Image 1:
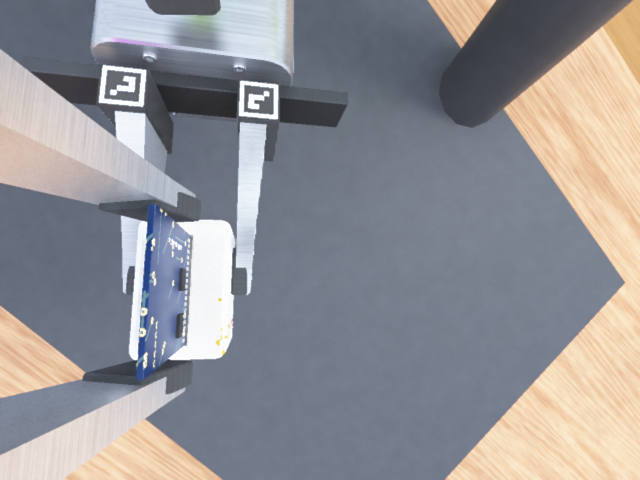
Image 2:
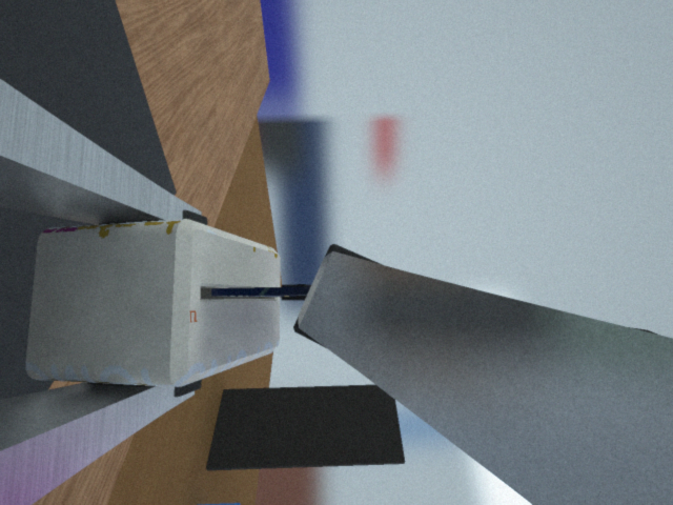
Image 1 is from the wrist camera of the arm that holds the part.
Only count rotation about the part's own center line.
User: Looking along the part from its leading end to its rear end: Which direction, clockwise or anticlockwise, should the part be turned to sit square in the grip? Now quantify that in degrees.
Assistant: 0°
